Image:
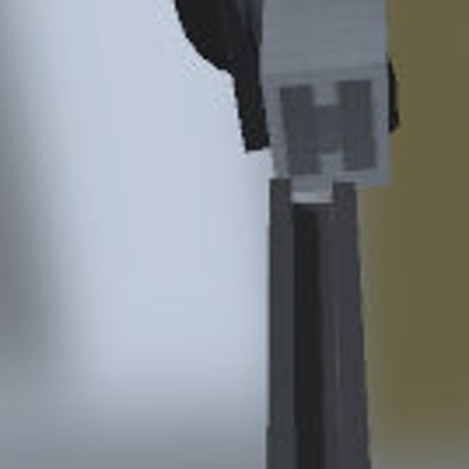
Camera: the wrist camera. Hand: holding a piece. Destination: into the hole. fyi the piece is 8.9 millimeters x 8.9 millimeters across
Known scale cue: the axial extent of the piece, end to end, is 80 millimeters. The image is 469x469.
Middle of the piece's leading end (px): [310, 221]
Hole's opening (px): [328, 132]
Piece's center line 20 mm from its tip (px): [313, 355]
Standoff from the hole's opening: 16.1 mm
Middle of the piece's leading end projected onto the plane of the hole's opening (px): [312, 121]
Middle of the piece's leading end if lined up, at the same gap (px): [328, 232]
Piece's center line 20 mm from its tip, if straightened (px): [308, 363]

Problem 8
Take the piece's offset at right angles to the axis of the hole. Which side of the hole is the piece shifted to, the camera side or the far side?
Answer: The camera side, 1.3 mm.

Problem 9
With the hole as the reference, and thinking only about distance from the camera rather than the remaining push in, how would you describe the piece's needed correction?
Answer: Further from the camera

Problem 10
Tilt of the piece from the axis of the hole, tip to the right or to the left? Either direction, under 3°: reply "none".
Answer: none

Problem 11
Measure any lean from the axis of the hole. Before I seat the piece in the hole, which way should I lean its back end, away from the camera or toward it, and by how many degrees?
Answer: Away from the camera, by 2.9 degrees.

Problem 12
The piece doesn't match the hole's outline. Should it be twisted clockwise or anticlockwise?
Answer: anticlockwise

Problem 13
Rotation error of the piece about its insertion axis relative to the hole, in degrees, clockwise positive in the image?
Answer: +9.2
